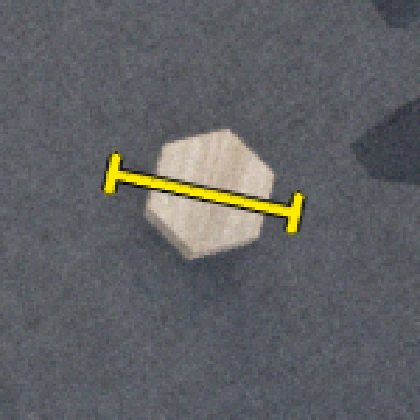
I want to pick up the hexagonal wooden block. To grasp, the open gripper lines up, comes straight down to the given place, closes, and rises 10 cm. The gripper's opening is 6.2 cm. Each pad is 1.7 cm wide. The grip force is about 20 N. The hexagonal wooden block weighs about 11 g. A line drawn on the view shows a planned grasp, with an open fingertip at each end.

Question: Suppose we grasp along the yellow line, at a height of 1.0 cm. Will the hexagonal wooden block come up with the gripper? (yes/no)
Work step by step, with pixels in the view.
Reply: Open fingertips: [112, 173] and [295, 213]
Way in: clear.
The fingers overlap it by 0.5 cm from their tips.
Width at the pads: 3.7 cm
Once gripped, the pads press on it head-on.
Weight: about 11 g
Center of mass: [207, 195], 0.0 cm horizontally from the middle of where it's gripped
The pads can hold that.
Answer: yes
